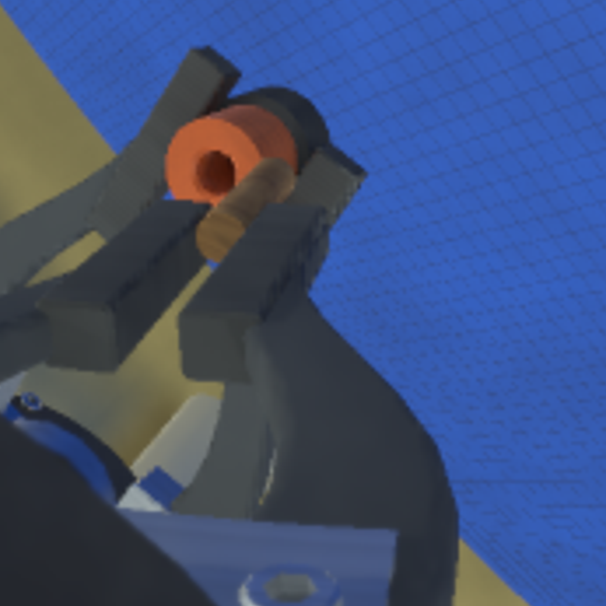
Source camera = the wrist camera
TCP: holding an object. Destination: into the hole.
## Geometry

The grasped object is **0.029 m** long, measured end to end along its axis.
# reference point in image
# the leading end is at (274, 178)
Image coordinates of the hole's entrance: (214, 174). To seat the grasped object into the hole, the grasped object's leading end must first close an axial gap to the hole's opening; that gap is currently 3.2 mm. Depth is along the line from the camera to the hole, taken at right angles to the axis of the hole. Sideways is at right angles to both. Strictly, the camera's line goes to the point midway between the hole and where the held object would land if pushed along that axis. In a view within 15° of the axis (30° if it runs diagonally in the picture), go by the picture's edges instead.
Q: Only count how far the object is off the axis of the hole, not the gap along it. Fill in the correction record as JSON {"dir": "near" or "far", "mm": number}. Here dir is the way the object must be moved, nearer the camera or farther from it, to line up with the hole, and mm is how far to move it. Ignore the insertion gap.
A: {"dir": "far", "mm": 10.8}
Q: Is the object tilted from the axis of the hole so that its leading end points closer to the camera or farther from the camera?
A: farther
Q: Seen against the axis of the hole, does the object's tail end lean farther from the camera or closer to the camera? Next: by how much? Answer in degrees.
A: 11° closer
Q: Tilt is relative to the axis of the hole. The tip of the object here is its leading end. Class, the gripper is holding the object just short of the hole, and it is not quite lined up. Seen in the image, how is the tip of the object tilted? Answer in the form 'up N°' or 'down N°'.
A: up 6°
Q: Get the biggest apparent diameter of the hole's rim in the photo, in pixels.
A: 47
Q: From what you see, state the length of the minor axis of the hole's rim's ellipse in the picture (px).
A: 39
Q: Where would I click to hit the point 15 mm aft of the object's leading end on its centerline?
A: (249, 206)
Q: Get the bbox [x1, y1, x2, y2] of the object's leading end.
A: [252, 156, 295, 199]
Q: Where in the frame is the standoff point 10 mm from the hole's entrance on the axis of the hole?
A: (181, 189)
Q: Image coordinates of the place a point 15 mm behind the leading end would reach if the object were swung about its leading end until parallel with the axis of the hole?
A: (225, 204)
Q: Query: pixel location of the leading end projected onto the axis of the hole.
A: (203, 179)
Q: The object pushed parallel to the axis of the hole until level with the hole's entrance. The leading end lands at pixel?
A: (283, 173)
